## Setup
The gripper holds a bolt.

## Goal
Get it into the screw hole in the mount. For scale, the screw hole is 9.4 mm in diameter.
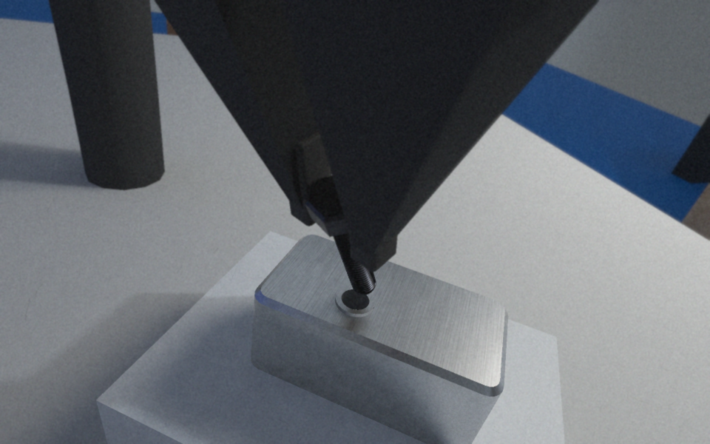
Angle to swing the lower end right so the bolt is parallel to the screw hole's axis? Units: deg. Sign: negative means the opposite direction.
-13
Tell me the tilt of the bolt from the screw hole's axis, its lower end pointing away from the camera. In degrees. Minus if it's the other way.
28
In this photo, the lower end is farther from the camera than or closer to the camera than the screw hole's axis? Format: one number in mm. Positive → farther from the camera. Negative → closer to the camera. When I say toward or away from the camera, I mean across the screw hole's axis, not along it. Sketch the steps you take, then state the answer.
Lower end at [364, 284], screw hole at [355, 299]
Gap along the axis ≈ 5.4 mm
Pushed straight in, it lands at [361, 296]
Its miss has a component of 4.4 px farther from the camera
Scale that way ≈ 2.1 px/mm
Offset = 4.4 / 2.1 = 2.1 mm
Answer: 2.1
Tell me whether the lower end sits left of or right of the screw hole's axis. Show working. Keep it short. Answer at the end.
Lower end at [364, 284], screw hole at [355, 299]
Gap along the axis ≈ 5.4 mm
Pushed straight in, it lands at [361, 296]
Its miss has a component of 4.9 px right
Scale that way ≈ 3.04 px/mm
Offset = 4.9 / 3.04 = 1.6 mm
Answer: right
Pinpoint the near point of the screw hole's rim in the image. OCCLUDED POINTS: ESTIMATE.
[352, 309]
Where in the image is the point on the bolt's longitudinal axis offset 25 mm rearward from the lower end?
[352, 248]
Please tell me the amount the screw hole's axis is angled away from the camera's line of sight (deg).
47
